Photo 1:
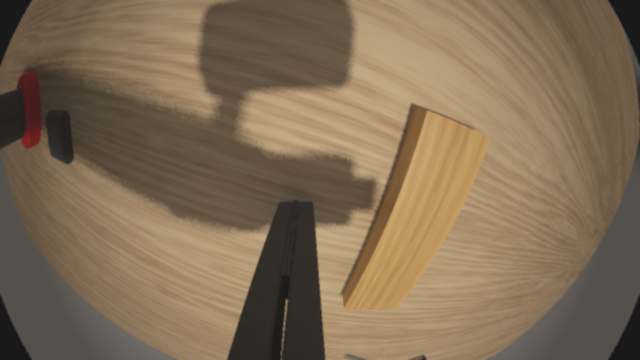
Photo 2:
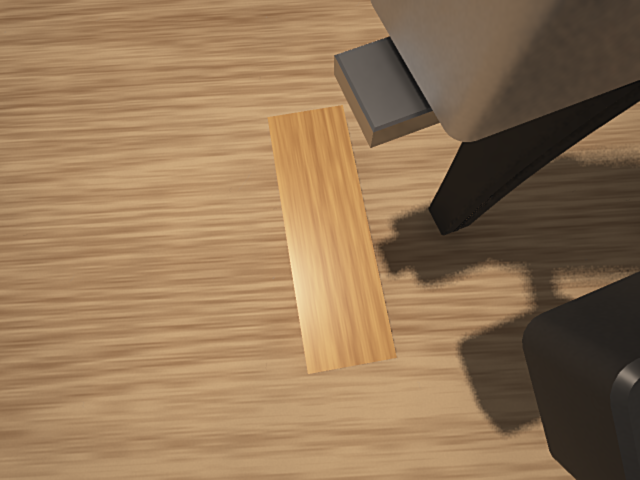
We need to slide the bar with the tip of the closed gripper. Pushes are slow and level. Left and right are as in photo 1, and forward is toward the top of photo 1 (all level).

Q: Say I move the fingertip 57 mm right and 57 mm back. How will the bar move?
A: It slides, and turns counterclockwise by about 25° (seen from above).
